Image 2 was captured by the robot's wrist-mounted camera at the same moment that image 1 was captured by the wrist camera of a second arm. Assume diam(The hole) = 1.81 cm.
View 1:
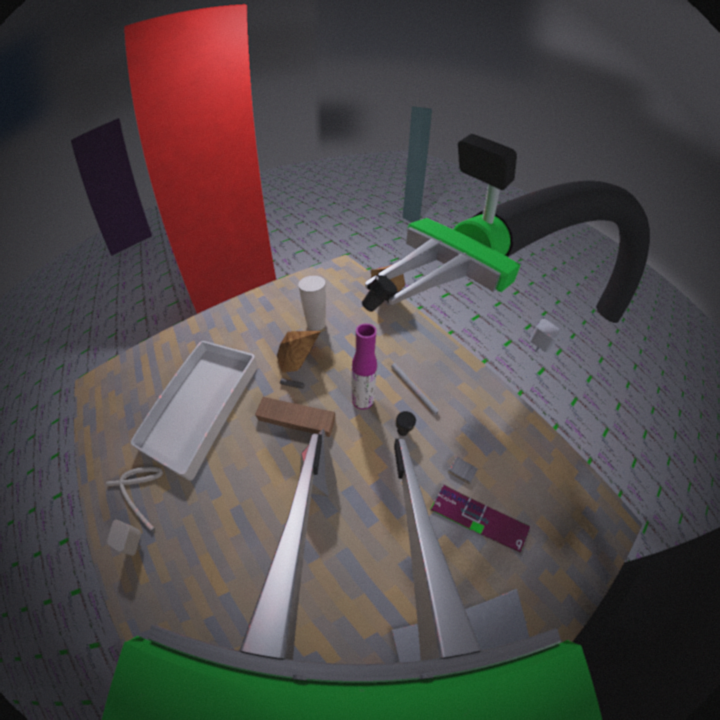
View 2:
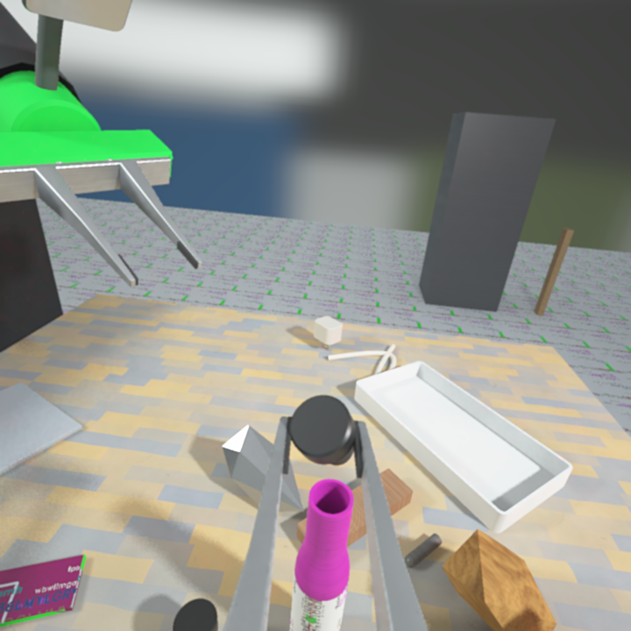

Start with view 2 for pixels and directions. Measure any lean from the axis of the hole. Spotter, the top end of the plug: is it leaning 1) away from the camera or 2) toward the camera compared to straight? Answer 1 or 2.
2

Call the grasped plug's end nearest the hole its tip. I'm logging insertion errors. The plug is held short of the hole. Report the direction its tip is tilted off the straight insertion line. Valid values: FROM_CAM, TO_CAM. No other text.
FROM_CAM

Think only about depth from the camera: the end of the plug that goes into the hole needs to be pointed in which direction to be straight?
Toward the camera

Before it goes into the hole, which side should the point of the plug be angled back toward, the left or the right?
It should be angled back toward the left.

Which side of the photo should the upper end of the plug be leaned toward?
The right.

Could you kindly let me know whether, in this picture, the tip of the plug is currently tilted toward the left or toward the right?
The tip is tilted toward the right.
